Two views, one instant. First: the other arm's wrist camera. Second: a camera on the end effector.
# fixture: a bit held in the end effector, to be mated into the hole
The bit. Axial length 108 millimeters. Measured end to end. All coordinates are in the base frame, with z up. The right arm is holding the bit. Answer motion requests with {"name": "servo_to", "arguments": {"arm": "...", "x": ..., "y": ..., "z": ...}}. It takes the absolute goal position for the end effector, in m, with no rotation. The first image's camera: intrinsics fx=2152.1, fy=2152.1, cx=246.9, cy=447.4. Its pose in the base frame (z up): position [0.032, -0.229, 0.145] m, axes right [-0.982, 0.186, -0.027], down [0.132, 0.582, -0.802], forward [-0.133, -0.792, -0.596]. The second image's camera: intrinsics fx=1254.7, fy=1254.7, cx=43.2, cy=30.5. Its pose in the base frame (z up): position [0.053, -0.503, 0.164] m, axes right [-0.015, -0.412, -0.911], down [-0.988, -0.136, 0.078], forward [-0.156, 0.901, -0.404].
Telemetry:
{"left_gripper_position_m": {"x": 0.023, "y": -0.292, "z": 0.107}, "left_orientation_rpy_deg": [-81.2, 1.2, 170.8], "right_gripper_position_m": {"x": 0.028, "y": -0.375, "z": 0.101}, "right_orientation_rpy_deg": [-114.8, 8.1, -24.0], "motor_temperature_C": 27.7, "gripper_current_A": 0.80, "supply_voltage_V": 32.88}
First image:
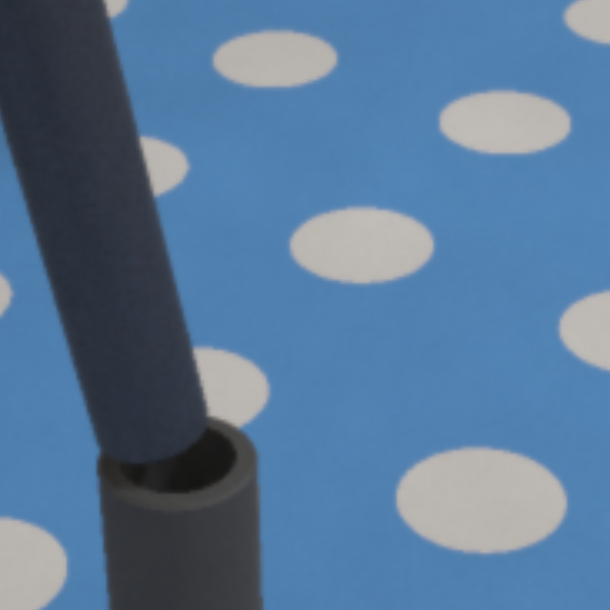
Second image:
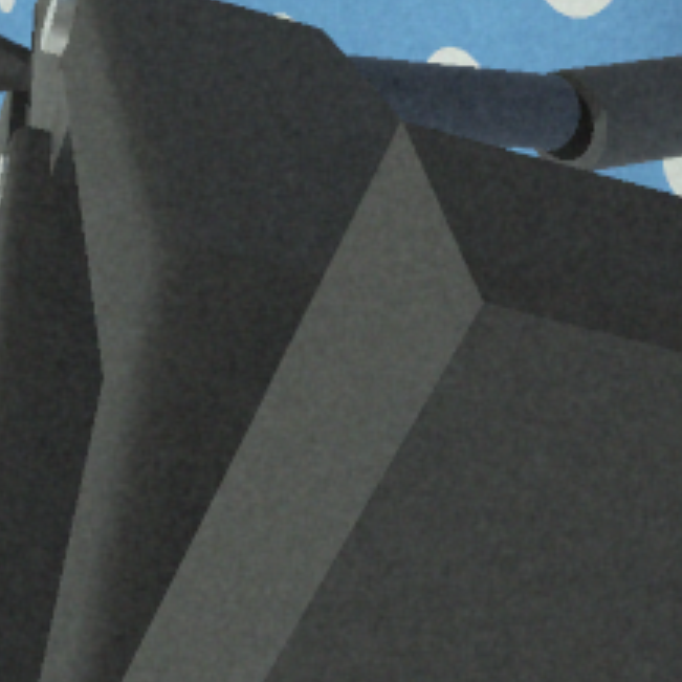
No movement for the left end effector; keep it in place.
{"name": "servo_to", "arguments": {"arm": "left", "x": 0.023, "y": -0.292, "z": 0.107}}
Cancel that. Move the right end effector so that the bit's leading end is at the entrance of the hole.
{"name": "servo_to", "arguments": {"arm": "right", "x": 0.026, "y": -0.374, "z": 0.099}}
